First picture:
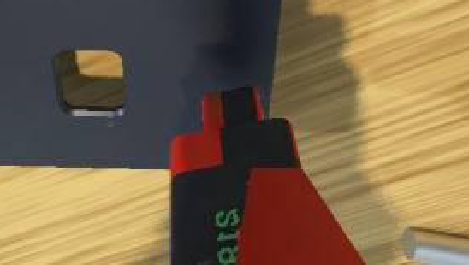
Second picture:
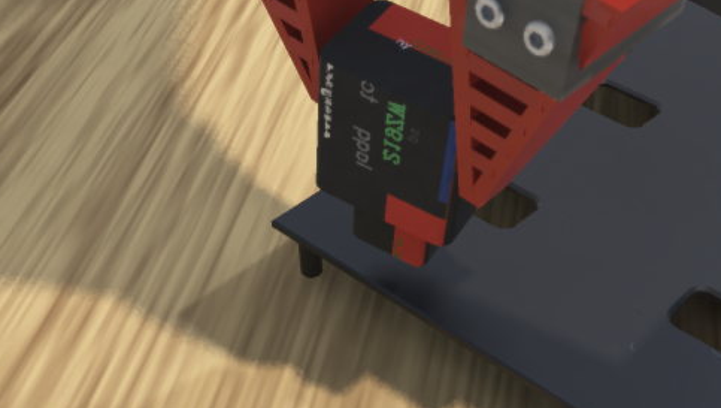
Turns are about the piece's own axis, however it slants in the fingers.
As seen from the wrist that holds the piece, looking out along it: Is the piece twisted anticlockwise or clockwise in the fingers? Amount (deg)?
anticlockwise, 12°

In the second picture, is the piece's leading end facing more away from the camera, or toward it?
away
